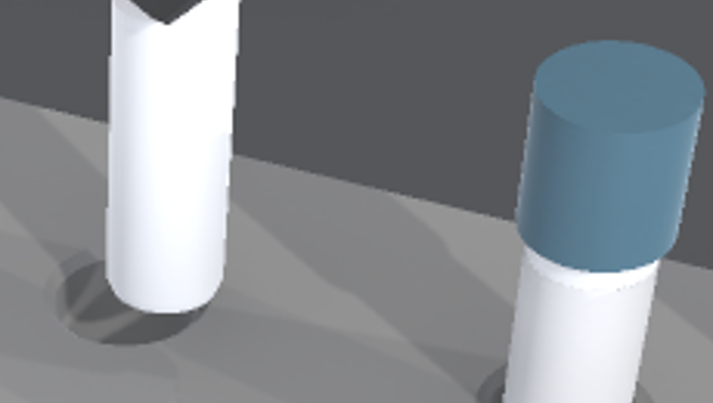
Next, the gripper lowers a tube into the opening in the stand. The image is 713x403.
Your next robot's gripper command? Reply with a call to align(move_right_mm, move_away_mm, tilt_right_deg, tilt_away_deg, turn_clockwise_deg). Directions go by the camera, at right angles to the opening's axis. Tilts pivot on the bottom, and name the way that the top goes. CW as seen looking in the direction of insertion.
align(-2.7, 1.1, -2, -5, 0)
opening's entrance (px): (126, 292)
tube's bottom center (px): (164, 284)
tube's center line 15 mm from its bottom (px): (171, 91)
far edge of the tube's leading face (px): (163, 256)
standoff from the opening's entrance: 1.5 mm
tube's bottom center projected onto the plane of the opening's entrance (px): (164, 301)
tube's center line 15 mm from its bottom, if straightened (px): (165, 101)
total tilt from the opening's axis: 5°
